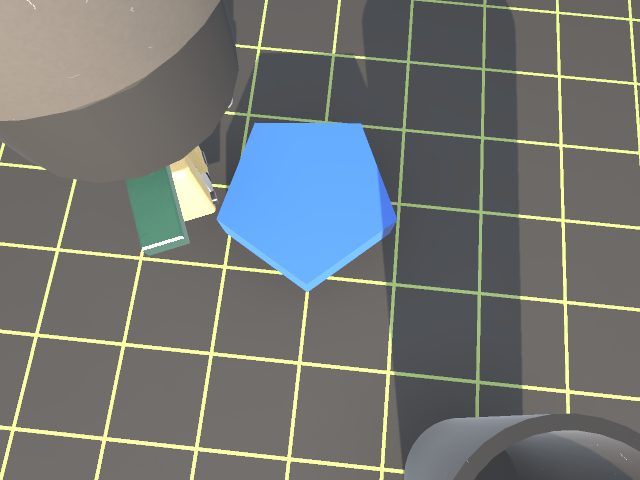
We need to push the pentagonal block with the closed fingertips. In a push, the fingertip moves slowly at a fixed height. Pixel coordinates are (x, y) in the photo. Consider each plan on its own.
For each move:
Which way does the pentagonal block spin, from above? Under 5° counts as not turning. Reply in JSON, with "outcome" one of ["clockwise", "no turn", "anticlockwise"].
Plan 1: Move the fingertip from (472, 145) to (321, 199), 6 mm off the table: {"outcome": "no turn"}
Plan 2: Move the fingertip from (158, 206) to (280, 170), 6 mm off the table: {"outcome": "clockwise"}
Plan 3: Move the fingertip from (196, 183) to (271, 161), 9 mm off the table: {"outcome": "clockwise"}
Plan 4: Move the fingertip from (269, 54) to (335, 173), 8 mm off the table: {"outcome": "clockwise"}
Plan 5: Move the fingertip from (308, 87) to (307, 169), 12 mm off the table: {"outcome": "no turn"}
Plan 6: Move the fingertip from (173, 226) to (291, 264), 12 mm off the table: {"outcome": "anticlockwise"}
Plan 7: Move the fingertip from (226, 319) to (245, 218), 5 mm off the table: {"outcome": "clockwise"}
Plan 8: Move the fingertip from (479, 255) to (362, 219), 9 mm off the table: {"outcome": "no turn"}
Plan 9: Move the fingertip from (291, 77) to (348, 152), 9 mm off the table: {"outcome": "clockwise"}
